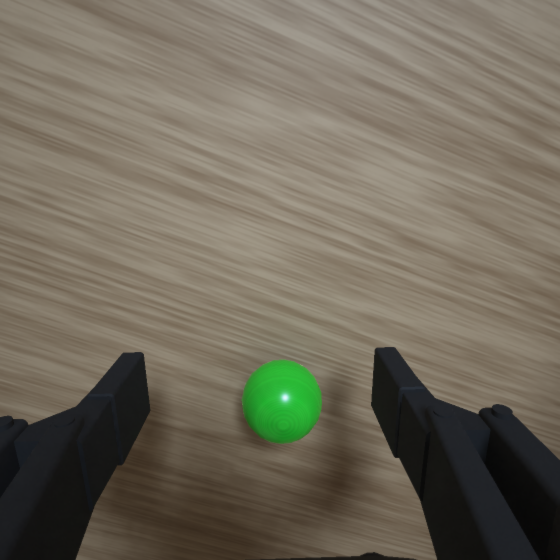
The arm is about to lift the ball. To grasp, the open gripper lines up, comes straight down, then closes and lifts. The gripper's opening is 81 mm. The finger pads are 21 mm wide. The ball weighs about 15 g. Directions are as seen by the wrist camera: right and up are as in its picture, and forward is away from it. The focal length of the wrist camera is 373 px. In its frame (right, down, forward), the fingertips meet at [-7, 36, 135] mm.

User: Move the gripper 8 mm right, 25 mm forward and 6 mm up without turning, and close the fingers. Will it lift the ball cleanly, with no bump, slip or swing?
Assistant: No

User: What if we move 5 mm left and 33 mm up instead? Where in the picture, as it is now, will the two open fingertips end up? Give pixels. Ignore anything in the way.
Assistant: [132, 290] and [357, 286]

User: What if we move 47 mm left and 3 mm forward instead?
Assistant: [23, 379] and [244, 375]

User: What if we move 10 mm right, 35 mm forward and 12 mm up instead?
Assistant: [196, 334] and [375, 331]

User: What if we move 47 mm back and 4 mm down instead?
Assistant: [75, 456] and [421, 447]
